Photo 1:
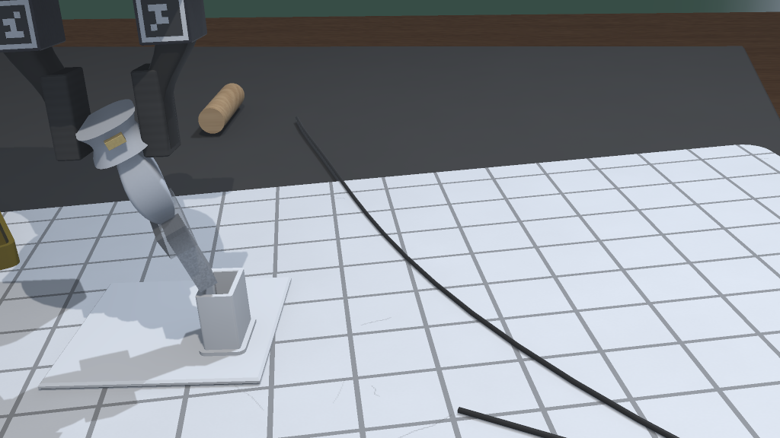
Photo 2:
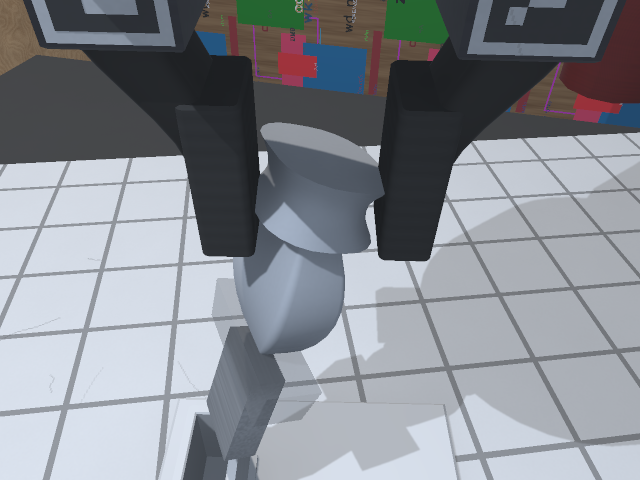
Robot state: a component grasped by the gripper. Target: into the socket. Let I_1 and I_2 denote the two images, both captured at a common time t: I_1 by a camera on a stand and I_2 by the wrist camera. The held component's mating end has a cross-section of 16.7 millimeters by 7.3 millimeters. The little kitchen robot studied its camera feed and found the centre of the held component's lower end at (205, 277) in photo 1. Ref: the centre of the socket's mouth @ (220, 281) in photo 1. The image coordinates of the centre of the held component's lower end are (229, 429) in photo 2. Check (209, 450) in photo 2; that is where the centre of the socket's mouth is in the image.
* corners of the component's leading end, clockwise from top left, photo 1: (193, 273), (209, 264), (217, 282), (200, 292)
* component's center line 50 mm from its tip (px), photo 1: (138, 171)
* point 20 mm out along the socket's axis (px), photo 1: (212, 234)
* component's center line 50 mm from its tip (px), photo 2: (290, 258)
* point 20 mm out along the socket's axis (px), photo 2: (198, 402)
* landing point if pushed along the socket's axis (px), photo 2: (230, 437)
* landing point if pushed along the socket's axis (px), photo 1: (206, 286)

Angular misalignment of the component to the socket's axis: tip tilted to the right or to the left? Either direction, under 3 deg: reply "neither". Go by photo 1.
right

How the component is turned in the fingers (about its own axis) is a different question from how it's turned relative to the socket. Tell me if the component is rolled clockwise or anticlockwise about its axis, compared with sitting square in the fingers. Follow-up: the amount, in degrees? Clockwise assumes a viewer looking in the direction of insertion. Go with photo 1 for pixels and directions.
anticlockwise, 25 deg

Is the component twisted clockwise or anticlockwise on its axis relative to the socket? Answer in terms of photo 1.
anticlockwise

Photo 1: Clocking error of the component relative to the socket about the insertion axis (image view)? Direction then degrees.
CCW 23 deg

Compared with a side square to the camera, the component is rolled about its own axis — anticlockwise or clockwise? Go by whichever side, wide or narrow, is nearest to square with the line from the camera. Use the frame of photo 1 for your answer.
clockwise

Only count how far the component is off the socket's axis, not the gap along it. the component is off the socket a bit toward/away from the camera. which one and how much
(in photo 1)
toward, 1.8 mm

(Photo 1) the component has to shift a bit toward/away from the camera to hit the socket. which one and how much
away, 1.8 mm
